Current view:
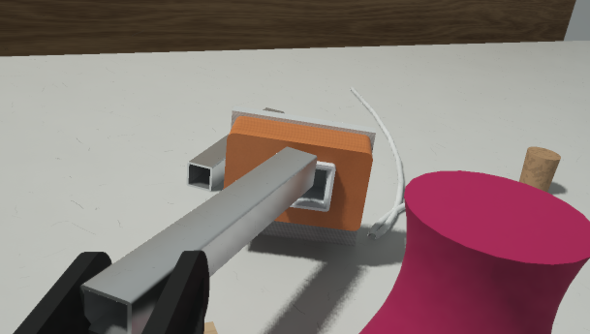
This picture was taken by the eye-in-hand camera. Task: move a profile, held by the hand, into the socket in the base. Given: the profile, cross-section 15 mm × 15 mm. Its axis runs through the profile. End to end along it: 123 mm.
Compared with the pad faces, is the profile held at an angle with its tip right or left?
right

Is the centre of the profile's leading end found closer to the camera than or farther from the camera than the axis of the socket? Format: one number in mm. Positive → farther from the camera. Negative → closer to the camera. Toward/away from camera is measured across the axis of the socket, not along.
-11

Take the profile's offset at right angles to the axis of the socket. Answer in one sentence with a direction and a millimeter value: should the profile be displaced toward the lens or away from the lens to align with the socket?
It should be displaced 11 mm away from the lens.

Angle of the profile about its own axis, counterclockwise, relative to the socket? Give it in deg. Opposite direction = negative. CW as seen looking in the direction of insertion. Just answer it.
-1

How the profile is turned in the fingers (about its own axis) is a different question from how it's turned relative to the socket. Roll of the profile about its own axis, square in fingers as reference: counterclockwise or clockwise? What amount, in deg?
clockwise, 11°

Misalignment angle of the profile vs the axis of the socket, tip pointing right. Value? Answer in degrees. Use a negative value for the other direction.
20

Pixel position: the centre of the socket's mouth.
[307, 186]

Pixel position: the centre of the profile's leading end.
[299, 166]

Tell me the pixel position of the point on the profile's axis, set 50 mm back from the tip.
[243, 210]

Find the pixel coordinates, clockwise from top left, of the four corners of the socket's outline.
[290, 166], [328, 172], [323, 205], [286, 200]

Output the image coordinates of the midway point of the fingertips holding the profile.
[152, 268]

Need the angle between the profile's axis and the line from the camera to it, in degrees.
31°

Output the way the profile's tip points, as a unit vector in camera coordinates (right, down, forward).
[0.28, -0.40, 0.87]

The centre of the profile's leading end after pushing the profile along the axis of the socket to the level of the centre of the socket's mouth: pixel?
[299, 162]
